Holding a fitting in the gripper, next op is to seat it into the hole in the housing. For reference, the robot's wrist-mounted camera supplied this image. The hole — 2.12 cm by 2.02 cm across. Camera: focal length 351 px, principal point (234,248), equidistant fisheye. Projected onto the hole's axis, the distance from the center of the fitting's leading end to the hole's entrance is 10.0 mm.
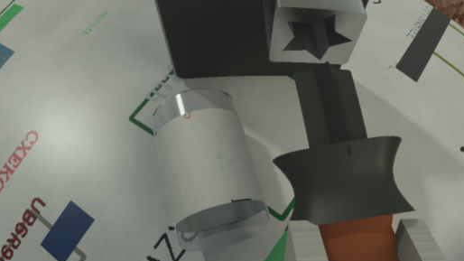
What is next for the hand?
Tilt the fitting's back end 4.0° left and 10.7° towards the camera, pivoting on its tip. Roll it 17.2° clockwise, as seen from its back end. Move the fitting 5 mm towards the camera. Then guide it straight in.
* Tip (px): (319,75)
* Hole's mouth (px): (315,38)
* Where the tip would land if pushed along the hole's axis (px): (315,48)
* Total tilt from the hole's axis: 11.4°
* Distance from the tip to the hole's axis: 5 mm
